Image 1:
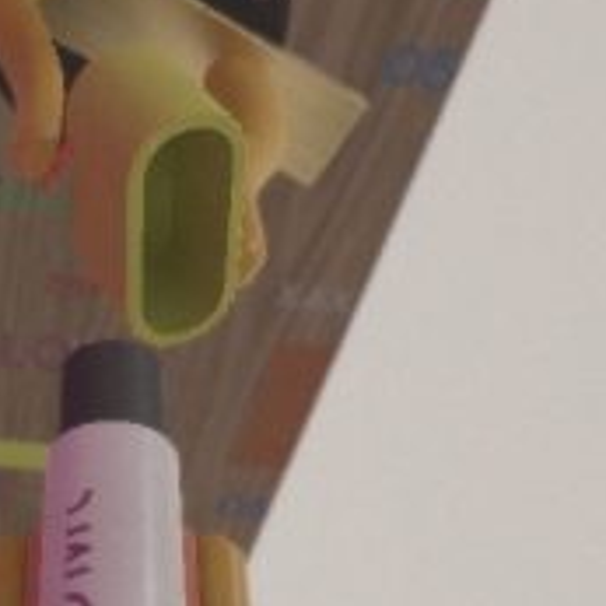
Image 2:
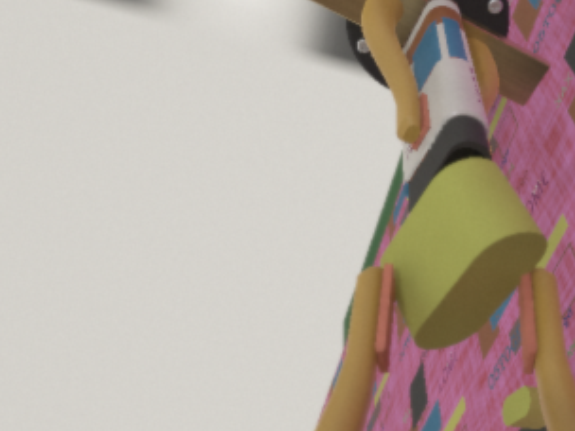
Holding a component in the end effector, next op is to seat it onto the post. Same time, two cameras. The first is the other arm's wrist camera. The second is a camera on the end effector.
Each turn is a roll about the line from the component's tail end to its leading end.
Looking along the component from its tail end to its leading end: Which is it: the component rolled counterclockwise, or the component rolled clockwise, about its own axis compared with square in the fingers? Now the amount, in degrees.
Clockwise, 33°
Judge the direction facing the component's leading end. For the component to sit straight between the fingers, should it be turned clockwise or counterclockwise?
Clockwise
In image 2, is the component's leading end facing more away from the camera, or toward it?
Away
